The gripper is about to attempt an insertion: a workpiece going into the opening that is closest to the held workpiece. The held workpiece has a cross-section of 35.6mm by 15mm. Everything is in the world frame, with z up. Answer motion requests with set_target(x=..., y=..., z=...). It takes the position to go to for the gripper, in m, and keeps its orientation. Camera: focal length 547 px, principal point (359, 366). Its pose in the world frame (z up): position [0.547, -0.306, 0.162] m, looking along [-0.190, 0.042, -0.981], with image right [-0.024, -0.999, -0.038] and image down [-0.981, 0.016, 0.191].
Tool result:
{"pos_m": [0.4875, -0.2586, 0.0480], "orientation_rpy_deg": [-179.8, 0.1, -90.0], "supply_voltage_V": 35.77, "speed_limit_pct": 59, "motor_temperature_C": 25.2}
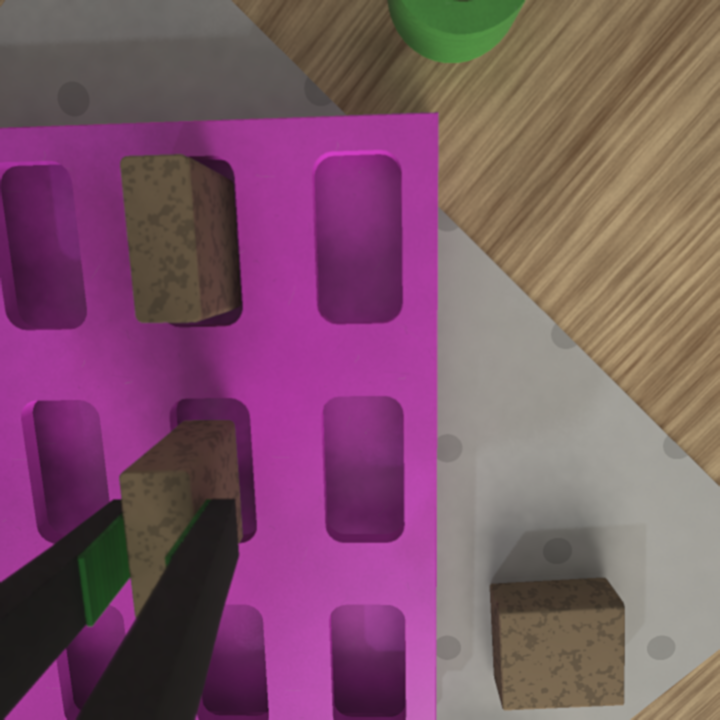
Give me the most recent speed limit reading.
59%
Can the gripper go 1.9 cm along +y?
set_target(x=0.4875, y=-0.2396, z=0.0480)
